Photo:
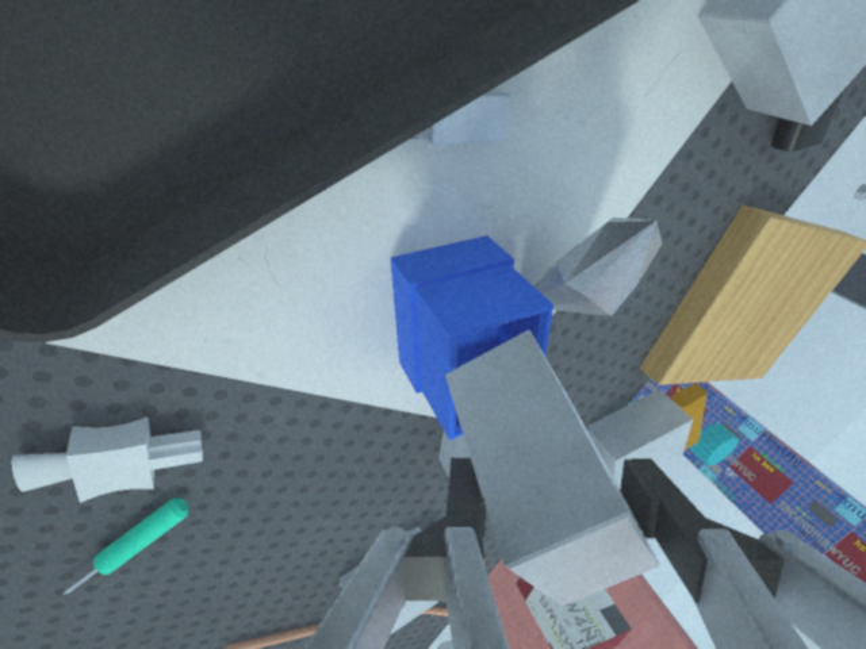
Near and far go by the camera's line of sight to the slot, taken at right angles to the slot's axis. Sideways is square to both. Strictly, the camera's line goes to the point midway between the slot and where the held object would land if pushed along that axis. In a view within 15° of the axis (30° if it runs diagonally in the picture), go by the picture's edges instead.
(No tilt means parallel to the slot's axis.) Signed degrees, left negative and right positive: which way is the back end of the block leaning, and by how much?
-11.6°
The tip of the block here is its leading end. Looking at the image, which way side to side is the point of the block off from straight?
Right
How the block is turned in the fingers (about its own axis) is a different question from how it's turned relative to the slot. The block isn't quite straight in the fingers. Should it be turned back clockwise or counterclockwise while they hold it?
It should be turned back clockwise, 28.9 degrees.
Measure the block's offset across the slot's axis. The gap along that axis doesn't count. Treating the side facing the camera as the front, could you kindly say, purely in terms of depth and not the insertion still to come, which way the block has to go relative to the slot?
Toward the back
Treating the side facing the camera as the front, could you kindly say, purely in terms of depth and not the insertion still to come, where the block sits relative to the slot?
In front of it
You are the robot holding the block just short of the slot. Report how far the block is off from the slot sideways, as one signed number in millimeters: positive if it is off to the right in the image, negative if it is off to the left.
+1 mm
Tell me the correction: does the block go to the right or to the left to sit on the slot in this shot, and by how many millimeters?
To the left, 1 millimeter
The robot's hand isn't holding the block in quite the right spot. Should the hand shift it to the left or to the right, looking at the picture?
It should shift it to the left.
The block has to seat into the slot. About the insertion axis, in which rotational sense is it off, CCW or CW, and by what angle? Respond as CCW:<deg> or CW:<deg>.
CCW:28.9
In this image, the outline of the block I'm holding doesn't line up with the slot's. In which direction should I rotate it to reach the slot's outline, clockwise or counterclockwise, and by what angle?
Clockwise, 28.9°.
